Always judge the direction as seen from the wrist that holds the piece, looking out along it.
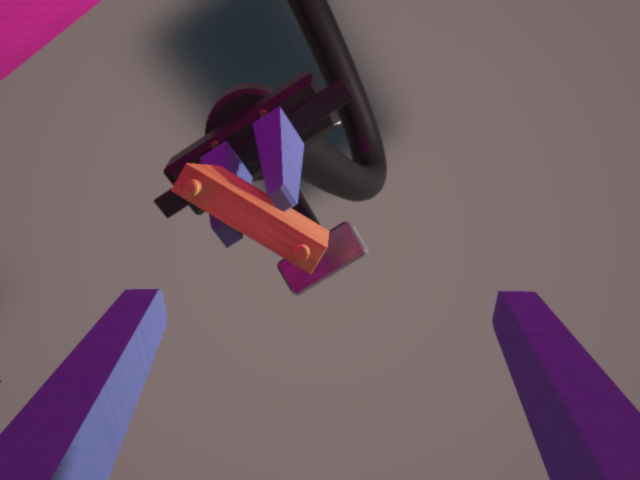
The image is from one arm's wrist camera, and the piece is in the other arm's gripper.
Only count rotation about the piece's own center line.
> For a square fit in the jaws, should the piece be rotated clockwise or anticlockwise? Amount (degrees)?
anticlockwise, 27°
